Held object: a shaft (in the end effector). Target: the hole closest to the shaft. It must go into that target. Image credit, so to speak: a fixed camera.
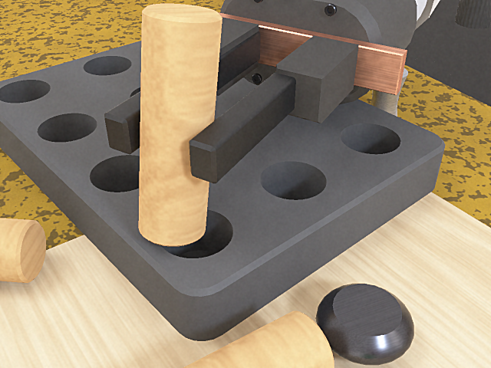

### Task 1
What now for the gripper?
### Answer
Tilt the shaft's tail end 7° to the left and 8° nearer to the camera, pivoting on its tip. Shift the shaft 8.4 mm to the right. Then slide it straight in.
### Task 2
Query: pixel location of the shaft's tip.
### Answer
[172, 229]
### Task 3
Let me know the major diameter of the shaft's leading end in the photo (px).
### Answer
60 px
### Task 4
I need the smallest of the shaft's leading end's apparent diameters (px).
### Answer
32 px
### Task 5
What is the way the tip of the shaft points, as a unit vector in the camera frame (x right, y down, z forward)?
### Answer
[-0.10, 0.89, 0.45]
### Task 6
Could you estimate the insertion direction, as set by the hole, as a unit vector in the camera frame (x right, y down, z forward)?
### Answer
[0.00, 0.81, 0.59]
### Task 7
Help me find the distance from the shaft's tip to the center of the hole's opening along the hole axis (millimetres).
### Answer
2.2 mm
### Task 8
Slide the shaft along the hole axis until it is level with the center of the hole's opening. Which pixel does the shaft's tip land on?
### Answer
[172, 234]
